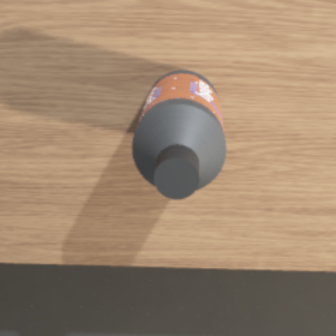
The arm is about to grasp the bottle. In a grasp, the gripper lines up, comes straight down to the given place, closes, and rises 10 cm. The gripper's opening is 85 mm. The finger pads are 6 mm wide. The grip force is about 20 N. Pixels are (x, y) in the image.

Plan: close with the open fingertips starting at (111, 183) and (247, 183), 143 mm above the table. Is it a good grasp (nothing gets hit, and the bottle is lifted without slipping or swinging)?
Yes.
